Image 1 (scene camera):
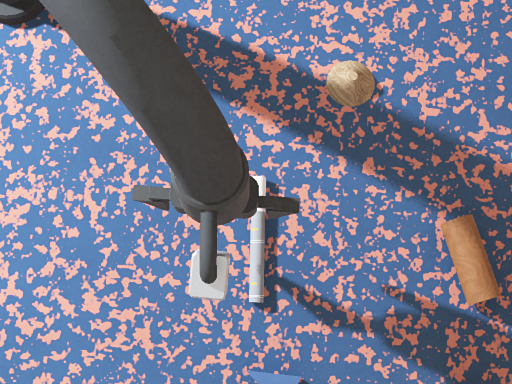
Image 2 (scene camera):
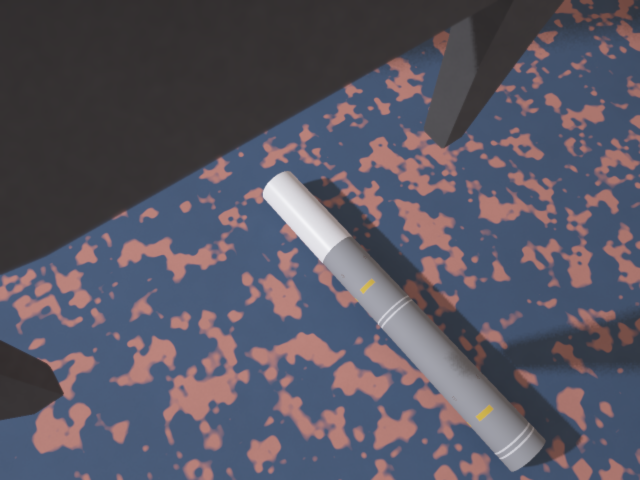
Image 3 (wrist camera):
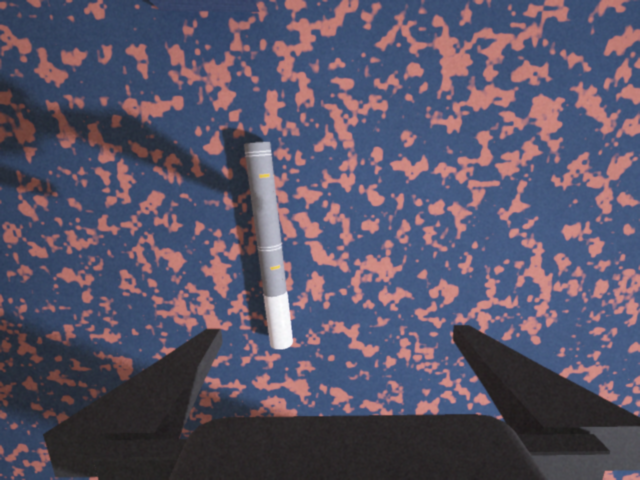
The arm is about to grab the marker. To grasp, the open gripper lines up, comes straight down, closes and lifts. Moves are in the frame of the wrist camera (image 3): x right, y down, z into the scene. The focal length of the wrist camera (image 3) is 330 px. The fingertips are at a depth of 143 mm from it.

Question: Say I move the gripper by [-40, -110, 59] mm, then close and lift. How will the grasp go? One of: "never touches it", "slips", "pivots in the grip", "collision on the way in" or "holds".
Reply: never touches it

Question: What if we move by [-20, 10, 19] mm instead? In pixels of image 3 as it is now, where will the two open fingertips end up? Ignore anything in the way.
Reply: [193, 344] and [397, 341]

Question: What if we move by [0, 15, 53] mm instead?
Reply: [248, 334] and [416, 332]

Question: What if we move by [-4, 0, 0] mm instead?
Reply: [212, 335] and [444, 331]

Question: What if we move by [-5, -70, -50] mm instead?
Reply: [151, 137] and [507, 131]

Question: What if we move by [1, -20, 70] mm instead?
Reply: [255, 273] and [410, 271]

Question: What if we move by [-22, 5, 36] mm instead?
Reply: [201, 325] and [385, 322]
